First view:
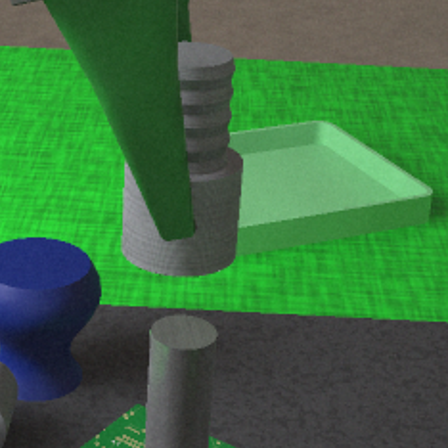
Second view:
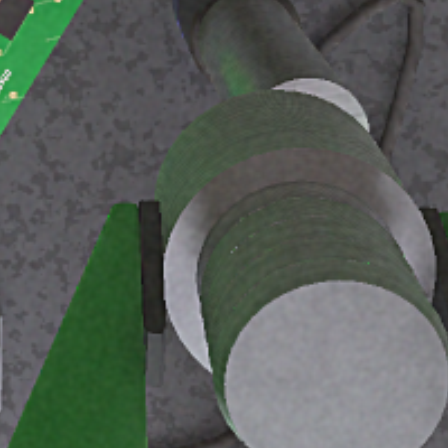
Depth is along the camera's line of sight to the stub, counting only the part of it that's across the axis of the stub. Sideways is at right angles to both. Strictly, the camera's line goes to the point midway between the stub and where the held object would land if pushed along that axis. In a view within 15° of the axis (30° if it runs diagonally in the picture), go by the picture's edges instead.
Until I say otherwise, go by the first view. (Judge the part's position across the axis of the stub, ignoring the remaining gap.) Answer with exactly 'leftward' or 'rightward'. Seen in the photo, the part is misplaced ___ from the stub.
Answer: leftward
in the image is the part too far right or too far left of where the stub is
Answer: too far left
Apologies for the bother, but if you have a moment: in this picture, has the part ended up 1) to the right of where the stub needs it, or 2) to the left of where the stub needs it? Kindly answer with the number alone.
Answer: 2
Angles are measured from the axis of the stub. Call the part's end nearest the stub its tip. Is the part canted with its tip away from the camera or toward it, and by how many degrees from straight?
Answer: Tip toward the camera, 1.6°
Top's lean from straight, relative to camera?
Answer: 1.6° away from the camera.
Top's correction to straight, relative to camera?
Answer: 1.6° toward the camera.
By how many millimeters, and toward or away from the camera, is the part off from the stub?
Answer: 6.8 mm away from the camera.
